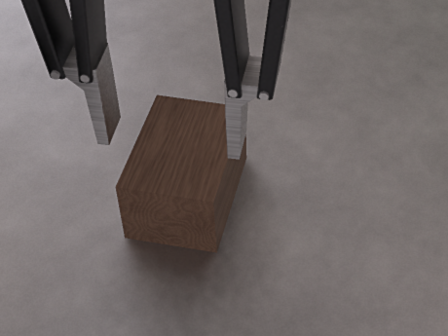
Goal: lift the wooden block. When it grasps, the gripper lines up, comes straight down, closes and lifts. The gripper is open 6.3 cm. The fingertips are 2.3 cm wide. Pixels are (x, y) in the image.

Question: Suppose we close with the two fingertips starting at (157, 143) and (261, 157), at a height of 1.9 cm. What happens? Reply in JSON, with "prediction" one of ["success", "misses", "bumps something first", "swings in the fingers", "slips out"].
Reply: {"prediction": "bumps something first"}
